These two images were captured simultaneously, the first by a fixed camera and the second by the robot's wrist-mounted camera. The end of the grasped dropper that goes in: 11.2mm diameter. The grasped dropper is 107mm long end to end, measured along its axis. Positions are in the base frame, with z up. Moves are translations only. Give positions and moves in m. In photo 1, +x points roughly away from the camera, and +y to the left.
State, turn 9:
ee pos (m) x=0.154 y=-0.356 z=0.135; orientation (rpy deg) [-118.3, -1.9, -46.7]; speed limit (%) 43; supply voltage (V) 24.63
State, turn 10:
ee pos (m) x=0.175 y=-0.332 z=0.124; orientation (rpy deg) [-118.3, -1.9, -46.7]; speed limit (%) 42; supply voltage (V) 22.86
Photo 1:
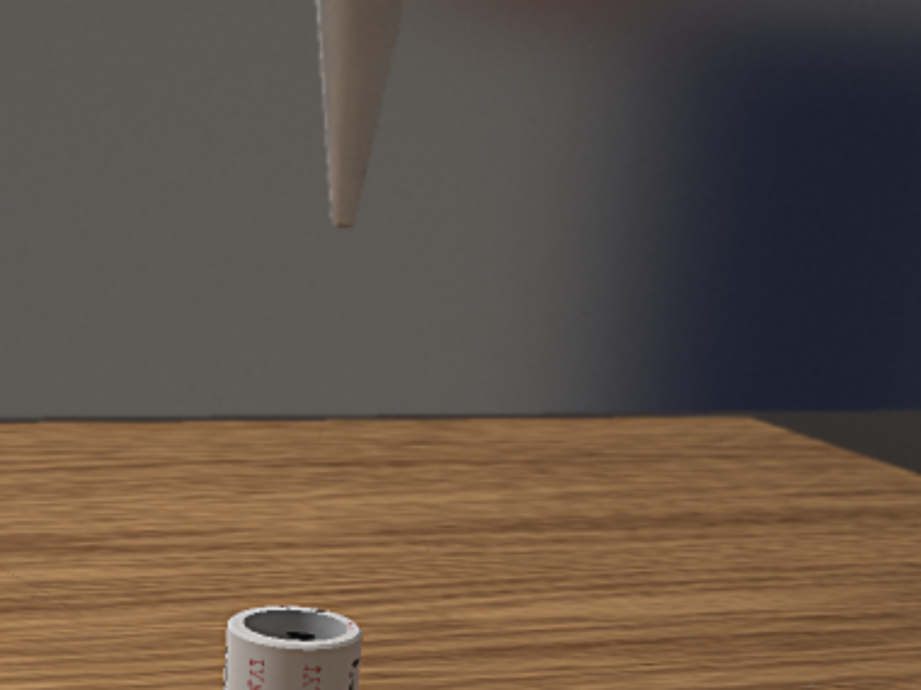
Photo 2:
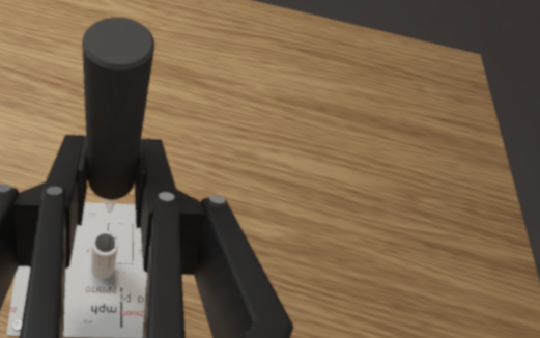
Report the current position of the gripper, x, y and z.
x=0.175 y=-0.332 z=0.124
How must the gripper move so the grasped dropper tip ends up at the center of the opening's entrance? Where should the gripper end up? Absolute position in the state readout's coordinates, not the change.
x=0.177 y=-0.330 z=0.080
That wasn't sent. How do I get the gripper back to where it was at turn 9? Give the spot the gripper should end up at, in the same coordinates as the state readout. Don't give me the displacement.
x=0.154 y=-0.356 z=0.135
